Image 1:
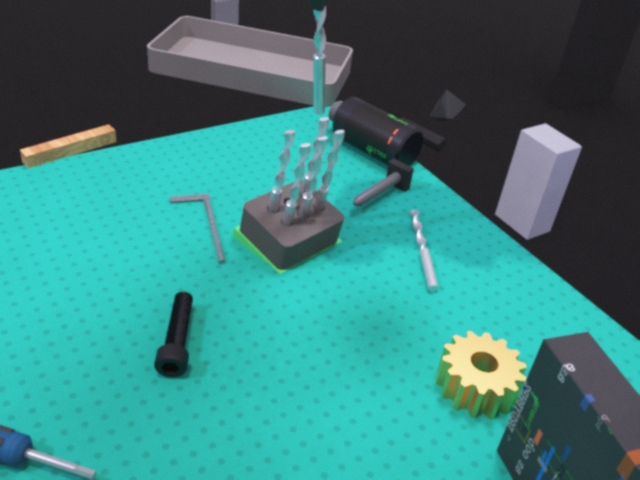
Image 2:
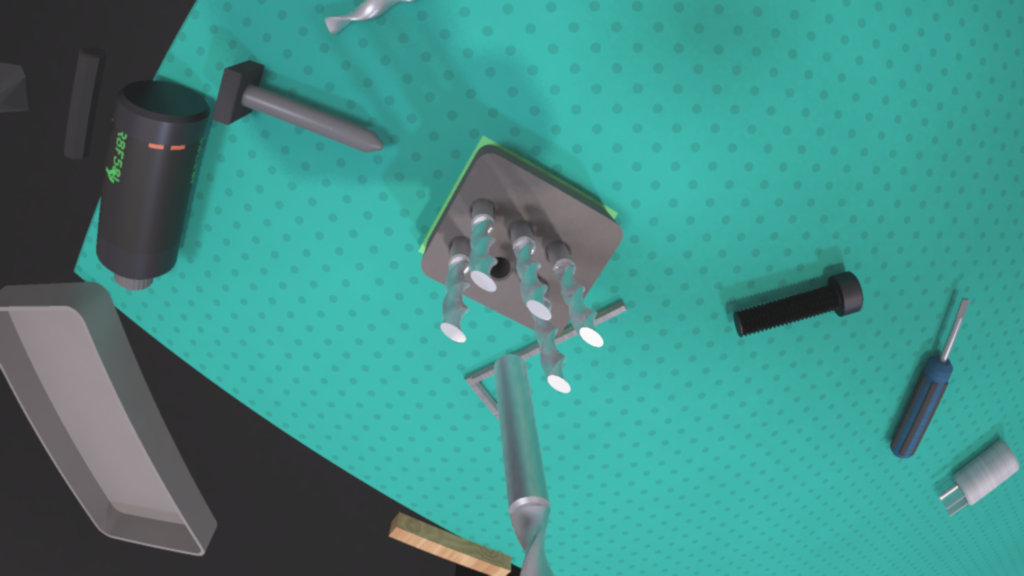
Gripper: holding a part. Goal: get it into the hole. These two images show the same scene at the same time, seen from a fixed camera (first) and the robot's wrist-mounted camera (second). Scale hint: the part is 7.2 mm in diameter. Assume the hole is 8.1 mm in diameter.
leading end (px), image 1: [319, 112]
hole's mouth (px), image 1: [289, 201]
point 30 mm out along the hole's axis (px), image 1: [297, 169]
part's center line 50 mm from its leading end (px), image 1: [319, 39]
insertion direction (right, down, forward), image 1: [-0.20, 0.70, 0.69]
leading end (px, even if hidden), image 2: [509, 364]
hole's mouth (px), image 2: [499, 268]
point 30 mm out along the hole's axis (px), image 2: [502, 301]
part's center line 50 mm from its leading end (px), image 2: [536, 559]
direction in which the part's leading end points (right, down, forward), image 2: [-0.09, -0.54, 0.84]
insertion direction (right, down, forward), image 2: [-0.05, -0.36, 0.93]
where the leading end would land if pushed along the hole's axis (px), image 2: [499, 253]
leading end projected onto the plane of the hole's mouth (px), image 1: [296, 203]

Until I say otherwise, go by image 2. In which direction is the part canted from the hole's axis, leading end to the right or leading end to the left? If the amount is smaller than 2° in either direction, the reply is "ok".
ok

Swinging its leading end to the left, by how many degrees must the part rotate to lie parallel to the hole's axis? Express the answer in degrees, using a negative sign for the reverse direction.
-1

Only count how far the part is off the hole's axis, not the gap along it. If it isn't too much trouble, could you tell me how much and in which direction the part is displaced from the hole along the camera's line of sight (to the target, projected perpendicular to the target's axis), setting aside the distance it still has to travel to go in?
5.4 mm toward the camera

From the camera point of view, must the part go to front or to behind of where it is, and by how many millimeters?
To behind, 5.4 mm

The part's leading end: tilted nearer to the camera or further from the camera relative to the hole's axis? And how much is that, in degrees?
nearer, 11°

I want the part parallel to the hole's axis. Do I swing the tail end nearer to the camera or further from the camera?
nearer
